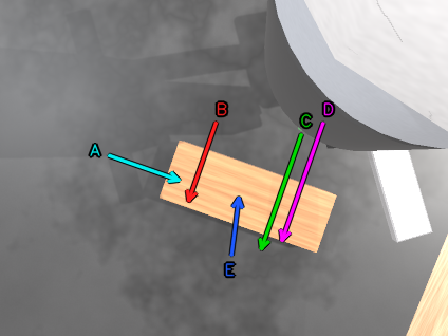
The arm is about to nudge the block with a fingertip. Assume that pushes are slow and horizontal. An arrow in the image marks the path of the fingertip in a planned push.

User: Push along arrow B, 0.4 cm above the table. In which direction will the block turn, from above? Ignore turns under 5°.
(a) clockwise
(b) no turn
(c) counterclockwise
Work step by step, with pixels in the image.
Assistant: The push goes from (216, 122) to (188, 200).
In the image, it goes mostly down.
The center of mass is at (248, 194).
The push's line passes left of the center of mass.
Pushing down, left of the center of mass, turns it counterclockwise.
Answer: c
